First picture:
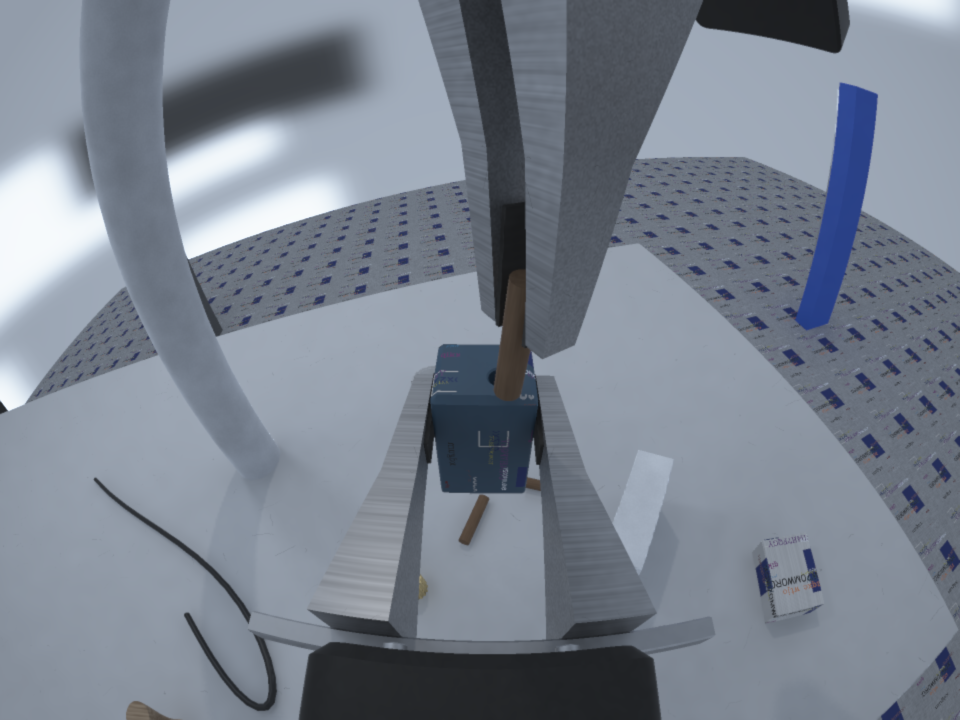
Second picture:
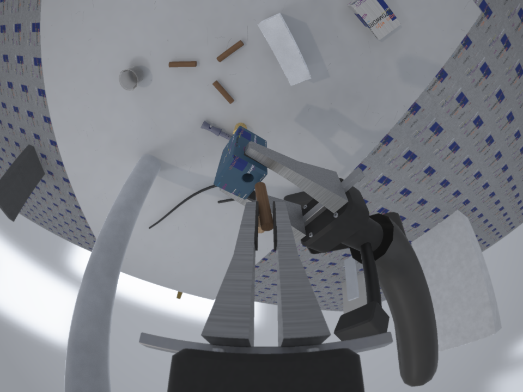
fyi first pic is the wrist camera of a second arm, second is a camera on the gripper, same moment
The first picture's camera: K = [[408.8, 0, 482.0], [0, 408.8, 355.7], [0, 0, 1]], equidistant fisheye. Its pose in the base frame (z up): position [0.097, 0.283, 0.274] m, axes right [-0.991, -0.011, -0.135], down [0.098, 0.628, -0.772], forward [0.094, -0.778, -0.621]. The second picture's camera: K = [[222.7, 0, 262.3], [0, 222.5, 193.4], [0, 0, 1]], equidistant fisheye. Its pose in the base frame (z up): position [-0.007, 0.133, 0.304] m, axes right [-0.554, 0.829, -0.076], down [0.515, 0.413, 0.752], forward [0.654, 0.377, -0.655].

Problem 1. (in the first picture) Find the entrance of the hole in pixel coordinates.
(501, 376)
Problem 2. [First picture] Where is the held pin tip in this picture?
(507, 390)
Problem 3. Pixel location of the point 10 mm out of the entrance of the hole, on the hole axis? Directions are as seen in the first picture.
(502, 352)
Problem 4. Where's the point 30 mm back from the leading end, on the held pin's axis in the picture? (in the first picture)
(521, 313)
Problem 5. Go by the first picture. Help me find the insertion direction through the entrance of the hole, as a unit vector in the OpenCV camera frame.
[0.00, 0.78, 0.62]
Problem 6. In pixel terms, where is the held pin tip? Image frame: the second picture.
(260, 186)
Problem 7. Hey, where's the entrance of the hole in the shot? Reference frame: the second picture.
(248, 178)
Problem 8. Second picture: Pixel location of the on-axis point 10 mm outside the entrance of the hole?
(247, 186)
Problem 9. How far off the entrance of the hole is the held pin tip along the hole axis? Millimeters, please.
3.6 mm
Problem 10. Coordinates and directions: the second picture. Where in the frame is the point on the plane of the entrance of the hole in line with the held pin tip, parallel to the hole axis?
(260, 183)
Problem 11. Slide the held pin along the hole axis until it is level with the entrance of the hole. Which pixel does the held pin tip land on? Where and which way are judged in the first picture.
(506, 398)
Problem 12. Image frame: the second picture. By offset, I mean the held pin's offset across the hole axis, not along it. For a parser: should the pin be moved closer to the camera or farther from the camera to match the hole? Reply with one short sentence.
It should be moved closer to the camera.
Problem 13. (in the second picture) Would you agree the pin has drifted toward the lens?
No
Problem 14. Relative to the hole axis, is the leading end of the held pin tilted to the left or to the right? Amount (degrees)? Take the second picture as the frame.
left, 8 degrees
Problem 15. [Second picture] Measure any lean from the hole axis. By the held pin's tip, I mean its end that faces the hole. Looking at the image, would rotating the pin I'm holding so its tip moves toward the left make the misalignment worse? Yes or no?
Yes
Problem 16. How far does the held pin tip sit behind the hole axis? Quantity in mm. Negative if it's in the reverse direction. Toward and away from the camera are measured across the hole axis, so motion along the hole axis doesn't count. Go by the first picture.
-10.2
